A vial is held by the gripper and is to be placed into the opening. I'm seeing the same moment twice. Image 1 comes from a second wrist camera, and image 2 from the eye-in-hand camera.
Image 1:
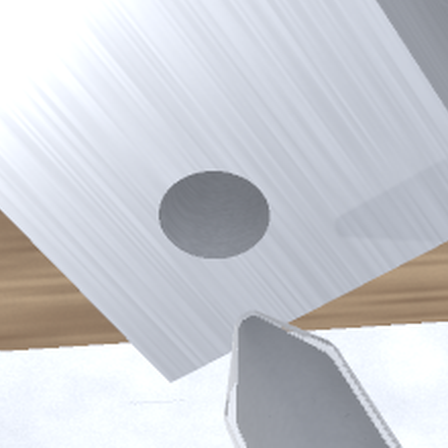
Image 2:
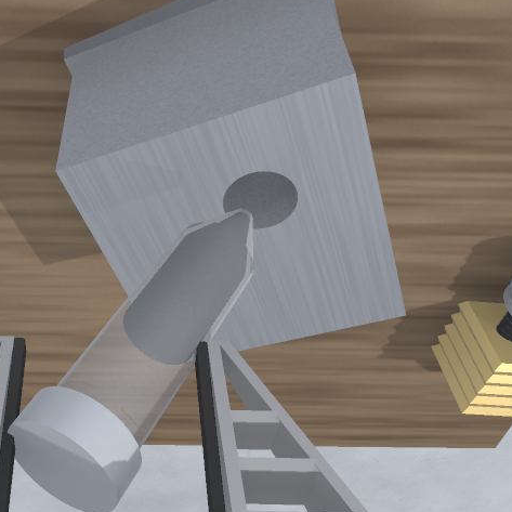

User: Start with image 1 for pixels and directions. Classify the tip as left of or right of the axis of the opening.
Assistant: Right

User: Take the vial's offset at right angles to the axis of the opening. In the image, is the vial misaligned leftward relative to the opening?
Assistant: No

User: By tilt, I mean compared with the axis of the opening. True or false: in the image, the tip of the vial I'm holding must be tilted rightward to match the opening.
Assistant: True

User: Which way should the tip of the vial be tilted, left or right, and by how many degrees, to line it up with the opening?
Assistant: Right, 26 degrees

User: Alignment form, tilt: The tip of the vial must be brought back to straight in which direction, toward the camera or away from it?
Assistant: The tip must be brought back 9° toward the camera.

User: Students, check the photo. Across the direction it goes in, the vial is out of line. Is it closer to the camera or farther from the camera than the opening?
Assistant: Farther

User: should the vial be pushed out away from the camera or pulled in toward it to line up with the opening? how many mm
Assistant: pulled in toward the camera, 5.5 mm

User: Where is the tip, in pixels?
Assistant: (248, 322)

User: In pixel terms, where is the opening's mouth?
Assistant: (214, 215)

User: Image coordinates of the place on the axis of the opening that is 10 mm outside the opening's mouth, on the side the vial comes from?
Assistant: (202, 258)

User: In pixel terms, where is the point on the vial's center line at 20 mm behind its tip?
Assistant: (299, 416)

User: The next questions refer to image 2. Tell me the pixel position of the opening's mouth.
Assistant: (260, 201)

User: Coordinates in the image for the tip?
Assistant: (243, 216)

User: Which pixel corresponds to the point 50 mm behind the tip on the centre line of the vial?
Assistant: (128, 375)

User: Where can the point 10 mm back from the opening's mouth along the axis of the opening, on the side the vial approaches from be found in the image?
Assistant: (264, 228)

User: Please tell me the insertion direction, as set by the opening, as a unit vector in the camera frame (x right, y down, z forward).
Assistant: [0.07, -0.71, 0.70]

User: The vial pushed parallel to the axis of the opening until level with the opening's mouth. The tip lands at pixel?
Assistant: (237, 171)

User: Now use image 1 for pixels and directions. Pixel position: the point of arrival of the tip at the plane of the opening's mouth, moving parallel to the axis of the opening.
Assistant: (262, 250)

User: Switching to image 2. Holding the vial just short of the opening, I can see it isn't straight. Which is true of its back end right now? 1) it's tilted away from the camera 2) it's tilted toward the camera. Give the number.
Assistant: 2

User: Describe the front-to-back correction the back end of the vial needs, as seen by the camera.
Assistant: Leaning away from the camera

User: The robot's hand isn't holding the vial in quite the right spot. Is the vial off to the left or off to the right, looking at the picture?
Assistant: It's off to the left.

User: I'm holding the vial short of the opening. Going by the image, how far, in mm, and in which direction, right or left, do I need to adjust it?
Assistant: 4.1 mm, right
